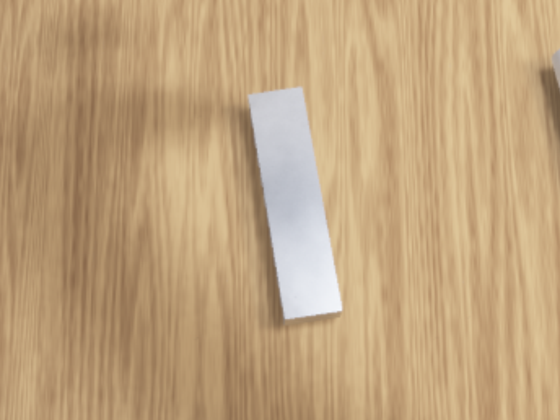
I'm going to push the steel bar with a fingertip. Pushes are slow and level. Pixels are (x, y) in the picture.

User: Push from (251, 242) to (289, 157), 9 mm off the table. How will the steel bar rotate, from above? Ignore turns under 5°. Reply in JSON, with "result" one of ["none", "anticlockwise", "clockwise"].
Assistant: {"result": "clockwise"}
